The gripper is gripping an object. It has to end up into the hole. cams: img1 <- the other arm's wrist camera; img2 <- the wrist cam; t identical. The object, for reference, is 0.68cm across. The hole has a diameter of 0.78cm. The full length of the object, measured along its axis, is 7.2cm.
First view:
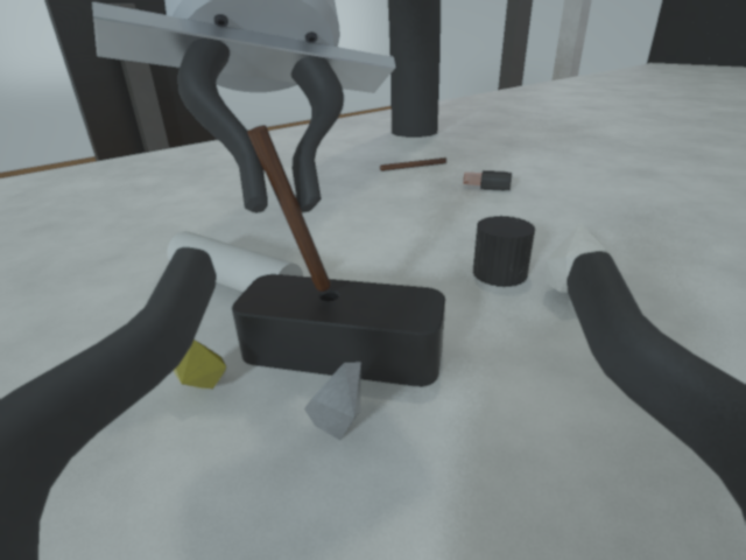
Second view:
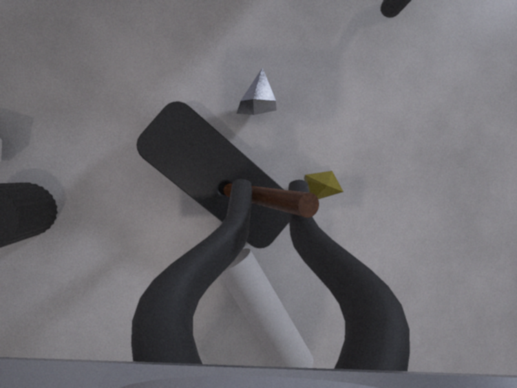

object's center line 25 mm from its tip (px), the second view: (245,193)
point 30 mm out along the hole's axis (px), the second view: (227,192)
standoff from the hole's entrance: 0.003 m

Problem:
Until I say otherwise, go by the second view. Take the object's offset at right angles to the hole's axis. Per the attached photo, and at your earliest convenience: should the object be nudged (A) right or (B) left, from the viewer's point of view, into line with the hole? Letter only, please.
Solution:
B

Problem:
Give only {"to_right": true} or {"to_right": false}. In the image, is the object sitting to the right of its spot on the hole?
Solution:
{"to_right": true}
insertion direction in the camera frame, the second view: [-0.15, -0.09, 0.98]
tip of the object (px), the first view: (325,289)
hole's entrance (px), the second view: (225,188)

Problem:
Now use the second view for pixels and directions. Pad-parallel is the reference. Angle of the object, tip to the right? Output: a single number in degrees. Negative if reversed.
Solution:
-26.6
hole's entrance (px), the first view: (329,295)
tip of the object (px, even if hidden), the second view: (228,190)

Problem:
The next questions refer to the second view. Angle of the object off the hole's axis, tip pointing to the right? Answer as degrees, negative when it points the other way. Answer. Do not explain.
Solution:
-15.6

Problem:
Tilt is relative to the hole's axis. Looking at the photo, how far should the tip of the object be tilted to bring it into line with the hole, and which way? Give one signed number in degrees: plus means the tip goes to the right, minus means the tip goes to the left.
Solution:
15.6°

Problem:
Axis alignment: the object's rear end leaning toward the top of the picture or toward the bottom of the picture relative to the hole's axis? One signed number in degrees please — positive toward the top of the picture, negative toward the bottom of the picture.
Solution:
0.0
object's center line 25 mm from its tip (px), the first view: (305,242)
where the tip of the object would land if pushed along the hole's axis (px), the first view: (325,295)
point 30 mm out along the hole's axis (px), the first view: (324,232)
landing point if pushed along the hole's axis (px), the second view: (228,189)

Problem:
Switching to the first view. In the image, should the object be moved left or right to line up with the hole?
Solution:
Right

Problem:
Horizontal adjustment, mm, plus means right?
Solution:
2 mm
